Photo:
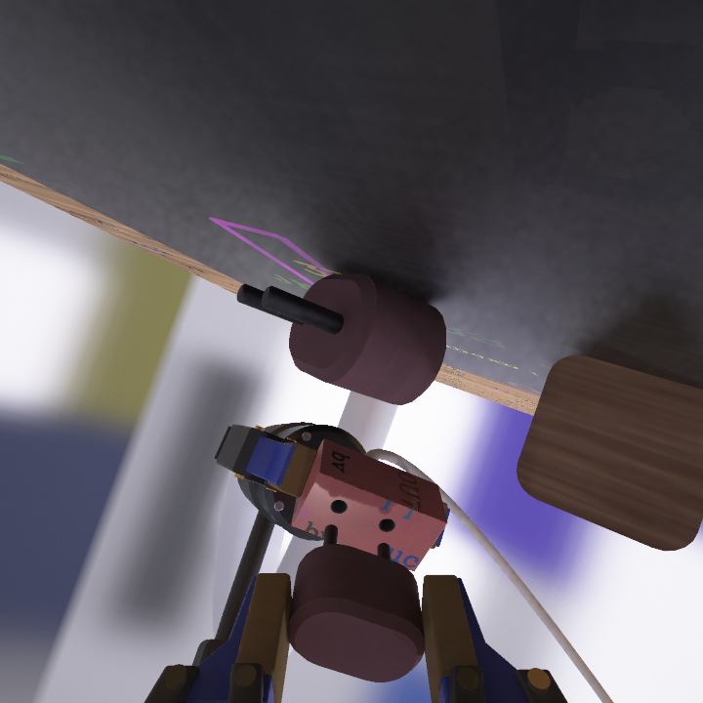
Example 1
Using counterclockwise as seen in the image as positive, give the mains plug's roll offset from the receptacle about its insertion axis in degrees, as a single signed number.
2.5
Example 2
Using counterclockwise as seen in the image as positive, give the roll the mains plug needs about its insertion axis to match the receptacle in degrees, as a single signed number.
-2.5
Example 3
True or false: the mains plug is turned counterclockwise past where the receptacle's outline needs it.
True
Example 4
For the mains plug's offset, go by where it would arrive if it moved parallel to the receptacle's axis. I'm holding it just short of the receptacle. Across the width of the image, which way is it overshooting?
To the left.
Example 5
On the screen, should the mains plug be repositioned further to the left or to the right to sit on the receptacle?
It should be repositioned further to the right.
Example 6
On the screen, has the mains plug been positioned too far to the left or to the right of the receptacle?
It has been positioned too far to the left.
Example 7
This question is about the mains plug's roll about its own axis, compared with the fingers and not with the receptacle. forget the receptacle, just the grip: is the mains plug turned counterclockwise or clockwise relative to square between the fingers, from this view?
clockwise
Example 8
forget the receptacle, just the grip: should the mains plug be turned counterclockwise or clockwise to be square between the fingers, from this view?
counterclockwise
